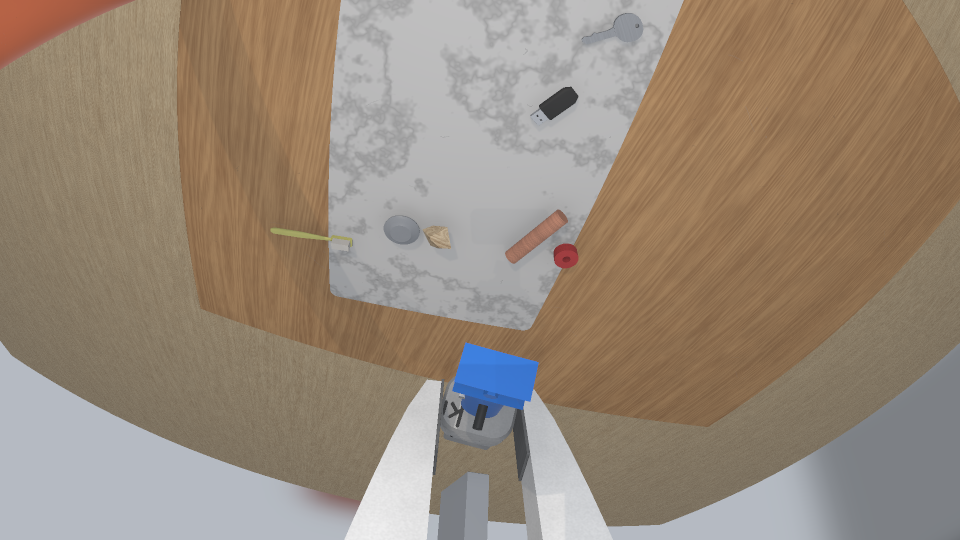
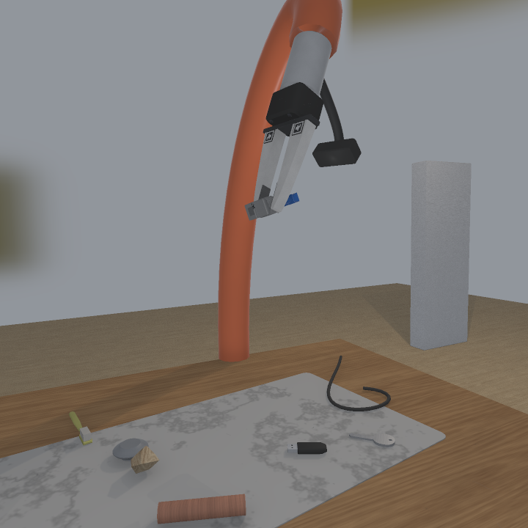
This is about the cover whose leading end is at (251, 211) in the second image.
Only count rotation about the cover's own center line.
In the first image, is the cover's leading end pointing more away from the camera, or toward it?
Away
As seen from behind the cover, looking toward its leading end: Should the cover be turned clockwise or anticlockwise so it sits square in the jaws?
Anticlockwise
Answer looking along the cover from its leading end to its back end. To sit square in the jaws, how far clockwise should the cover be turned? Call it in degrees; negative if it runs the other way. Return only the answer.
11
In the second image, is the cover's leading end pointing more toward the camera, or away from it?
Toward
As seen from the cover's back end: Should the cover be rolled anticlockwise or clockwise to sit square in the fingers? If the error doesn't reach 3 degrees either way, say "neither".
Anticlockwise
